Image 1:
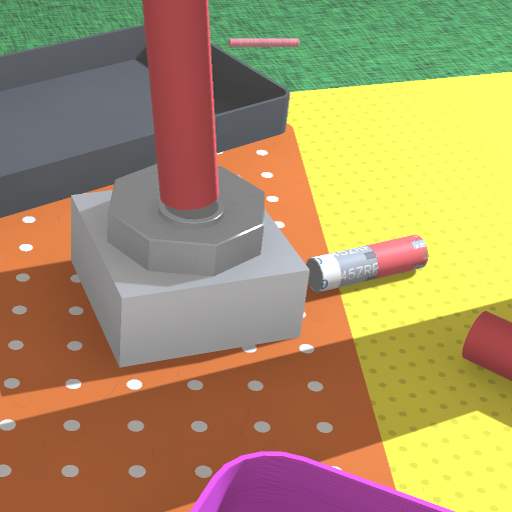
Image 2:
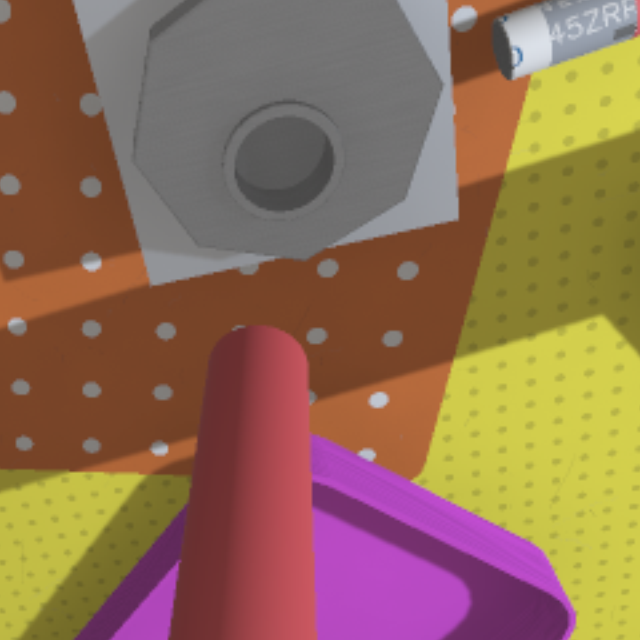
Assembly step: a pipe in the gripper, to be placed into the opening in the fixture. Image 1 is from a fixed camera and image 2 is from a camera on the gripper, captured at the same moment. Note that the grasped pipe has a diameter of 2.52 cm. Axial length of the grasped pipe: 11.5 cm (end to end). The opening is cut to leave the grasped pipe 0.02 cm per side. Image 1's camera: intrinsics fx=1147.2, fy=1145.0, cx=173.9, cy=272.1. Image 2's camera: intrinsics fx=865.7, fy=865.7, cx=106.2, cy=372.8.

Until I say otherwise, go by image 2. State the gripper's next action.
Tilt the pipe's rear end 7 degrees right and 3 degrees farther from the camera, pivoting on its tip. Shift the pipe 18.4 mm right and 38.7 mm closer to the camera. Then slide it straight in.
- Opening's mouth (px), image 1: [191, 204]
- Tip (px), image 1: [189, 194]
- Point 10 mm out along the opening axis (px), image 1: [192, 186]
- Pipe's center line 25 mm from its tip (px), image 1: [185, 142]
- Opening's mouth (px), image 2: [284, 165]
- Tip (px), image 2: [257, 367]
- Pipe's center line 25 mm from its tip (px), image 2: [254, 425]
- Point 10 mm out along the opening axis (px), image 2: [288, 179]
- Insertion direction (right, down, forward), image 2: [0.05, -0.55, 0.83]
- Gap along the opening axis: 31.0 mm
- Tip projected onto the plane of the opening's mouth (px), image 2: [247, 308]
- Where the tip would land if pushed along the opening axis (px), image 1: [185, 254]
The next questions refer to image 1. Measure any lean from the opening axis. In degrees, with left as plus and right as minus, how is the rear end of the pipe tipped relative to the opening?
+7°
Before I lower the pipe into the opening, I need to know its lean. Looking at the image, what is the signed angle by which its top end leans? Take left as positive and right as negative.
7°
